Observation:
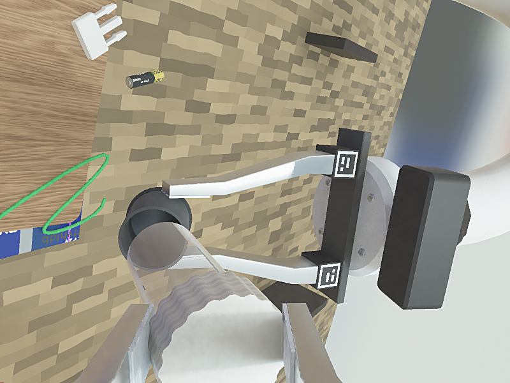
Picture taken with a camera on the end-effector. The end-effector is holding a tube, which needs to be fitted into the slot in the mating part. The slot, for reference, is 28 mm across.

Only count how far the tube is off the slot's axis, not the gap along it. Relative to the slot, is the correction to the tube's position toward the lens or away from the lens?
Away from the lens
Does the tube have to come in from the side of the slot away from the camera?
No
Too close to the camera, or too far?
Too close.
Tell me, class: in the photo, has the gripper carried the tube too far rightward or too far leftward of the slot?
It has carried it too far rightward.
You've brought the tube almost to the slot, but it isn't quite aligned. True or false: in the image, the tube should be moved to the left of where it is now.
True
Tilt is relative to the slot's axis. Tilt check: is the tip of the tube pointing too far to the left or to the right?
left
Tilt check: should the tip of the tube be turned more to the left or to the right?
right
